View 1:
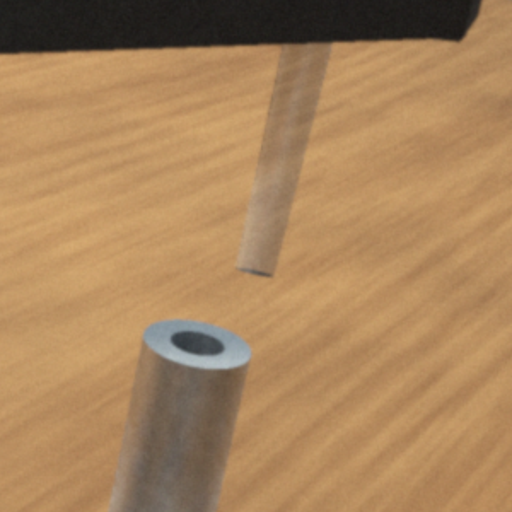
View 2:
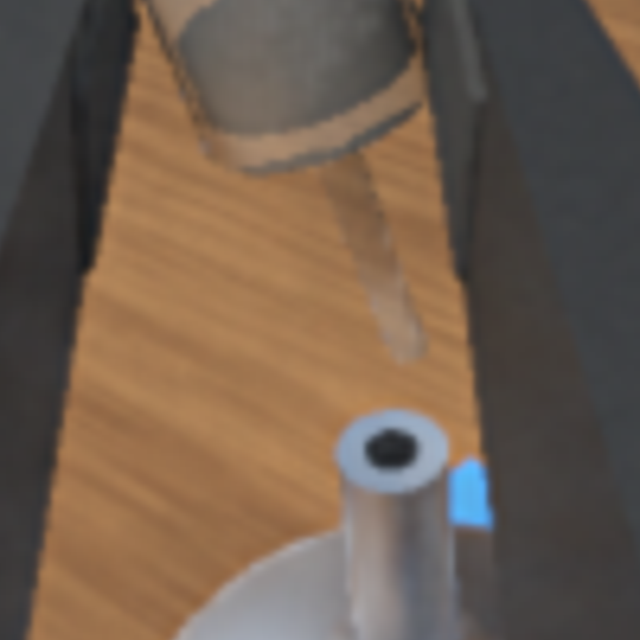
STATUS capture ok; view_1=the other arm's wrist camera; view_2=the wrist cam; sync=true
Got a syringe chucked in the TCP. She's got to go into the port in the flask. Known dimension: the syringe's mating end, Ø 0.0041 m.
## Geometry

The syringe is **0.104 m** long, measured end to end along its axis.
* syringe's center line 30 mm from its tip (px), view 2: (293, 35)
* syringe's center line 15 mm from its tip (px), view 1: (295, 95)
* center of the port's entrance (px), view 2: (392, 449)

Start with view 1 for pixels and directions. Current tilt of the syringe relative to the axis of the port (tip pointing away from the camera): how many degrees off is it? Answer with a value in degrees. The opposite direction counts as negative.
-15

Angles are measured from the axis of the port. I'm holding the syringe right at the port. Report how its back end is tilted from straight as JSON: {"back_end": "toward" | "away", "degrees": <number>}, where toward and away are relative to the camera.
{"back_end": "away", "degrees": 15}
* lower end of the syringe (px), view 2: (409, 350)
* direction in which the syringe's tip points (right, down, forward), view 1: [-0.22, 0.97, 0.04]
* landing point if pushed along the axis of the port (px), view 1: (236, 357)
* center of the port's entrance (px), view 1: (197, 343)
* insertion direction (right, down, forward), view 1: [-0.21, 0.93, 0.29]
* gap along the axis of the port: 7.8 mm
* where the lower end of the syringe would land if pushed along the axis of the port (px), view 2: (414, 422)
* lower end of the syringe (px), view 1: (254, 272)
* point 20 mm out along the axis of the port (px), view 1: (244, 121)
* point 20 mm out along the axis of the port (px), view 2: (376, 254)

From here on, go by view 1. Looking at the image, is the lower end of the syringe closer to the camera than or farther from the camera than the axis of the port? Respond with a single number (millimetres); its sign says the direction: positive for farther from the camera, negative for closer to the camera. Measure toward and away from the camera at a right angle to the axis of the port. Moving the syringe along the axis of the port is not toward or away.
-1.1

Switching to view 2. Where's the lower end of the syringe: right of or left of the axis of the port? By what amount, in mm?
right, 2.0 mm

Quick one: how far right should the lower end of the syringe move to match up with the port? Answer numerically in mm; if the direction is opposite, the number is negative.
-2.0
